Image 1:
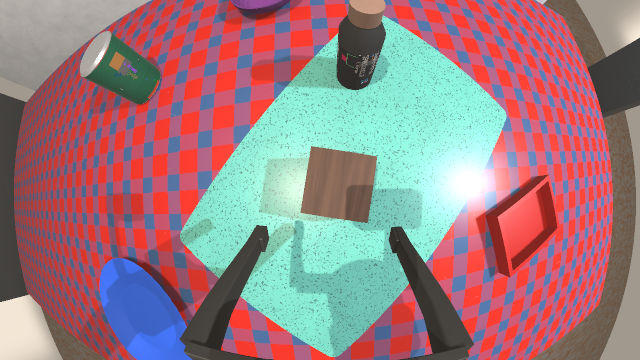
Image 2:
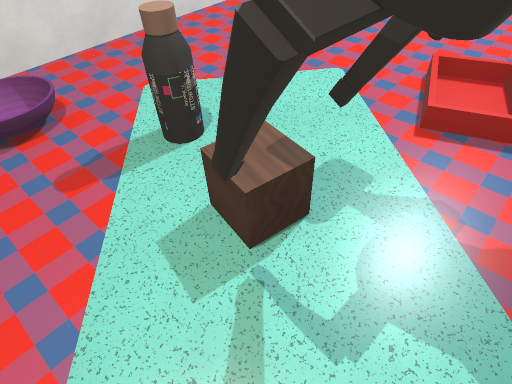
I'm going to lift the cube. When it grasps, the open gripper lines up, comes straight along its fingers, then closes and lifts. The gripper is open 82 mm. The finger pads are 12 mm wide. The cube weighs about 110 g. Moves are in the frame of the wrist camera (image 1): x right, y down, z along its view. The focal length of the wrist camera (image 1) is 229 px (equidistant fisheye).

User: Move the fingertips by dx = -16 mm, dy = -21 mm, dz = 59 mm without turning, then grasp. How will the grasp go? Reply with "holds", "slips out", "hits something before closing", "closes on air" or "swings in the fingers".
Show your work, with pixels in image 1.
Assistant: Open fingertips: [264, 195] and [353, 196]
Their height above the table: 39 mm
Way in: a finger hits the cube at [359, 215].
Answer: hits something before closing

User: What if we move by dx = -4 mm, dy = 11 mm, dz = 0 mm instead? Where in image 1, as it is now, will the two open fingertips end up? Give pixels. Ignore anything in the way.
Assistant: [263, 247] and [383, 249]

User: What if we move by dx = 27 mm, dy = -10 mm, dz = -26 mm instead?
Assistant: [305, 226] and [444, 223]

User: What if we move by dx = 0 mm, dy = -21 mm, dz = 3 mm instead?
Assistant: [268, 202] and [389, 202]
